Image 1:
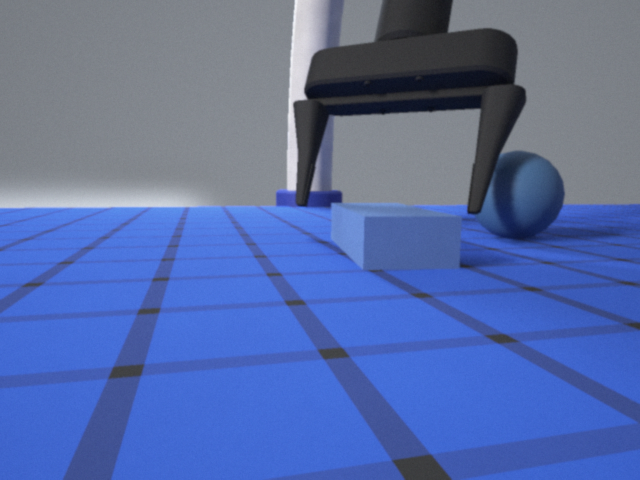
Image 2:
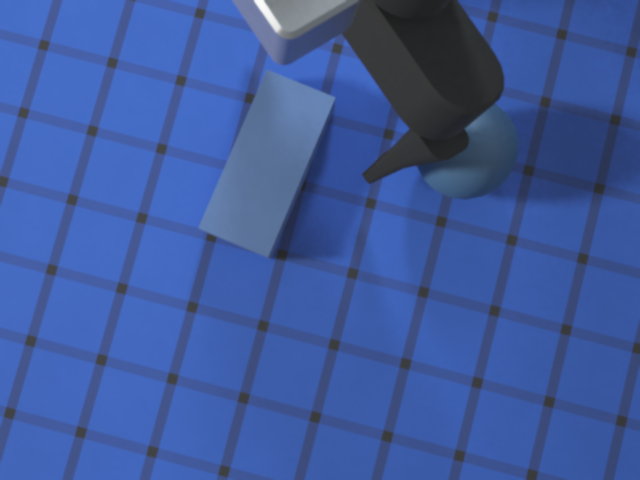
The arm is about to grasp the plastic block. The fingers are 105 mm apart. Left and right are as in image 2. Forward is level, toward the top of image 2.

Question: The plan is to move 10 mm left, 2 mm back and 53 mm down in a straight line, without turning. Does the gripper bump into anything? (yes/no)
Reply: yes
